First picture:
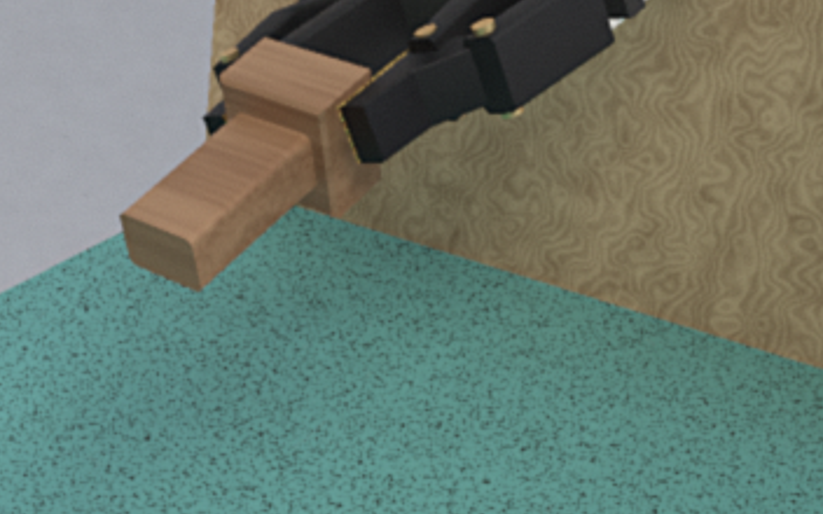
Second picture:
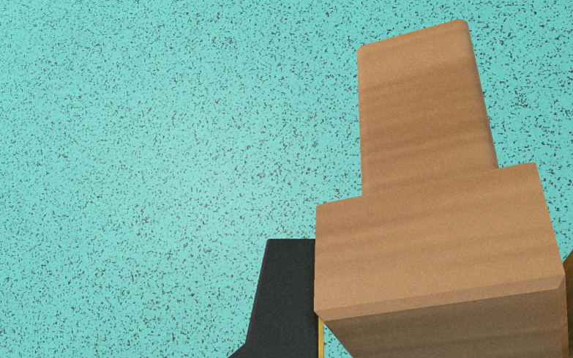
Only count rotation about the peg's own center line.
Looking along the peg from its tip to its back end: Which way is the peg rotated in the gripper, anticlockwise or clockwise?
clockwise
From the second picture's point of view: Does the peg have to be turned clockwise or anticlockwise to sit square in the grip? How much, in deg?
20° clockwise
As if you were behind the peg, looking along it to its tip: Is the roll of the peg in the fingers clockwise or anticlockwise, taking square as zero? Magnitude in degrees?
20° anticlockwise
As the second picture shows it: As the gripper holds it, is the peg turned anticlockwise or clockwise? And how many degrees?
20° anticlockwise
